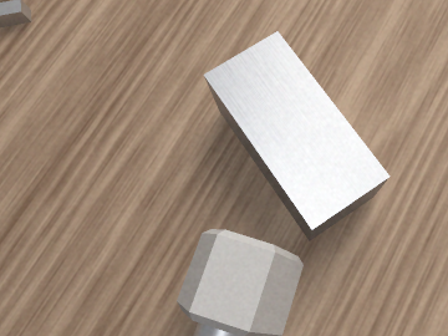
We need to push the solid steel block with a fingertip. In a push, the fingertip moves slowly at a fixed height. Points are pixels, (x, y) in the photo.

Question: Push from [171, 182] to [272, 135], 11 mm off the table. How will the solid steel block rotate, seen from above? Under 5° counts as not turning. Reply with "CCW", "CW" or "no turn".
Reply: CW
